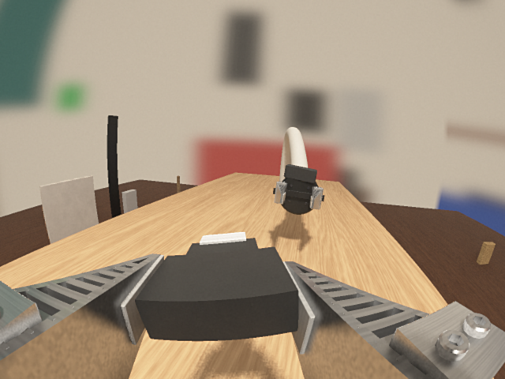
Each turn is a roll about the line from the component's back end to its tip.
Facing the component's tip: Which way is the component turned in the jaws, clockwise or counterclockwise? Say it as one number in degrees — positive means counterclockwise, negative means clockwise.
-9

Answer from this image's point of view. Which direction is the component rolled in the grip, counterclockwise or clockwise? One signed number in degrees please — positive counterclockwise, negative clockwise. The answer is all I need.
9

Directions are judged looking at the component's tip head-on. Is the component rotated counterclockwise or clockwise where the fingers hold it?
Clockwise
